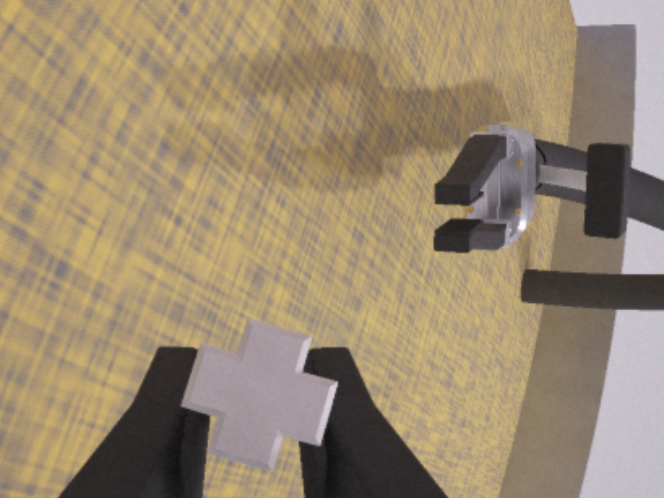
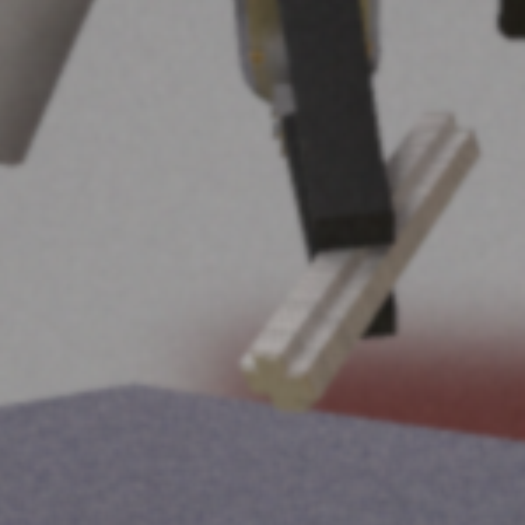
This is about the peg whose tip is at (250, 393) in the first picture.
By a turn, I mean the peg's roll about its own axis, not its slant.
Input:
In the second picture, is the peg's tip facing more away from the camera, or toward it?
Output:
toward

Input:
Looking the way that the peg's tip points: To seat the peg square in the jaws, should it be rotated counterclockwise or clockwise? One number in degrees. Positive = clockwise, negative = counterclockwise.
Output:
-16
